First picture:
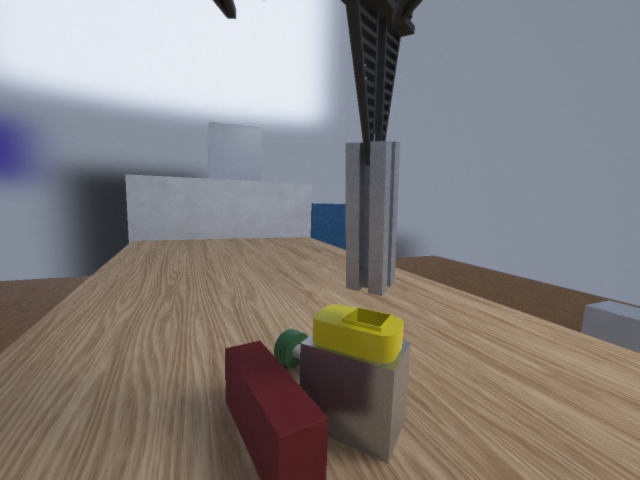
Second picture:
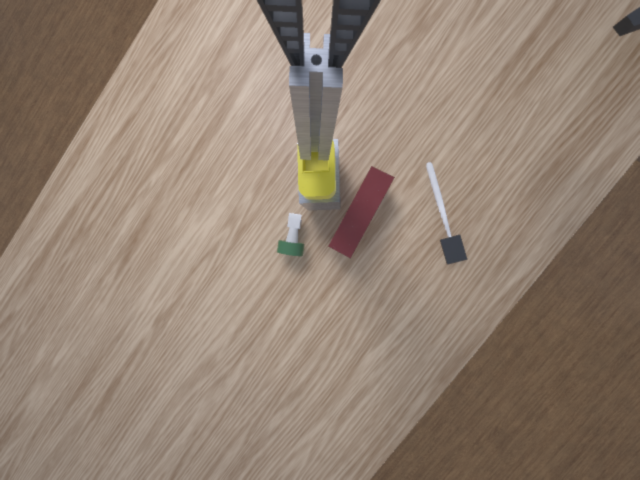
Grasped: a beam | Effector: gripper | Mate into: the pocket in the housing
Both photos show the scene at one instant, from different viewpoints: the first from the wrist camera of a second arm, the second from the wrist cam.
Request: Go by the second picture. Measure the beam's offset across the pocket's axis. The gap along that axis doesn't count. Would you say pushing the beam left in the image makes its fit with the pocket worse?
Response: No
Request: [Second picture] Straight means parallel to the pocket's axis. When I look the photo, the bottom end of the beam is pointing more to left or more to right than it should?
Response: left
